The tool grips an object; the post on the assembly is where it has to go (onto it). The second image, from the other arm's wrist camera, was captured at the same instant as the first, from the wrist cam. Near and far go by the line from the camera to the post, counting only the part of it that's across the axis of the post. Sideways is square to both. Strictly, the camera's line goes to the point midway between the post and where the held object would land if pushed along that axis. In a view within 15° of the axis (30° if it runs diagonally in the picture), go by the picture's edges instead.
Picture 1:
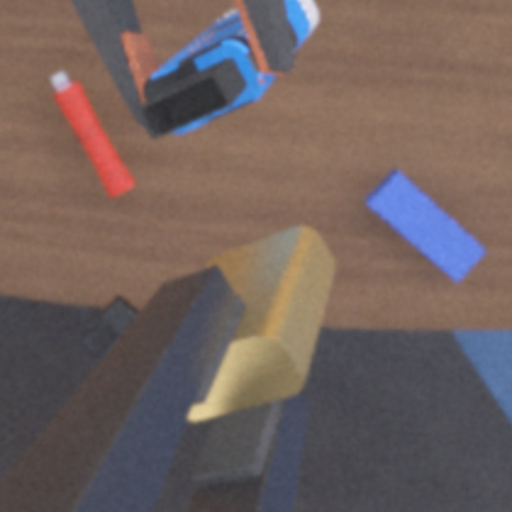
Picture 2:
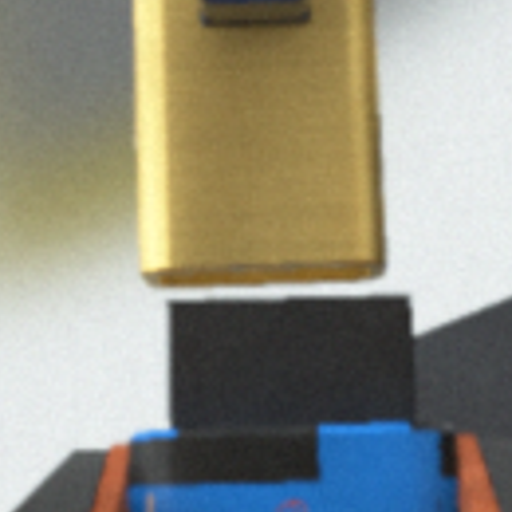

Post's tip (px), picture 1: (183, 107)
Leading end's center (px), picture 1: (270, 267)
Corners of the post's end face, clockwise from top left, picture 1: (134, 109), (216, 70), (234, 104), (152, 141)
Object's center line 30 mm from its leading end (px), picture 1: (226, 375)
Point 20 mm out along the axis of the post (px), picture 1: (139, 151)
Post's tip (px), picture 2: (289, 302)
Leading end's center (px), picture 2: (264, 277)
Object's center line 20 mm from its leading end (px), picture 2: (257, 66)
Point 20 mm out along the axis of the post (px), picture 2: (283, 38)
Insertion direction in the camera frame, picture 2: [0.03, 0.99, -0.12]
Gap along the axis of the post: 6 mm
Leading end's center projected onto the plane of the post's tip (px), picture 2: (266, 345)
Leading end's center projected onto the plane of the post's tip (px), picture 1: (278, 249)
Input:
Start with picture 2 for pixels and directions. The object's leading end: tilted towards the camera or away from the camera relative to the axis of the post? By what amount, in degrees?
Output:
Towards, 1°
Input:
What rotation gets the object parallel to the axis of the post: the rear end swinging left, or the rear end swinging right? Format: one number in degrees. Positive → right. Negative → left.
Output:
+1
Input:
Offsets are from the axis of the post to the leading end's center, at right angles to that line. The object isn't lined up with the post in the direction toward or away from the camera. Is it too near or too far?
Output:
Too far
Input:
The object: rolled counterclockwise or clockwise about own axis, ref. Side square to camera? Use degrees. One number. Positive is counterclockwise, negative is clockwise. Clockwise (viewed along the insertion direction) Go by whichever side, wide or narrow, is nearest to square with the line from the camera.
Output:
-1
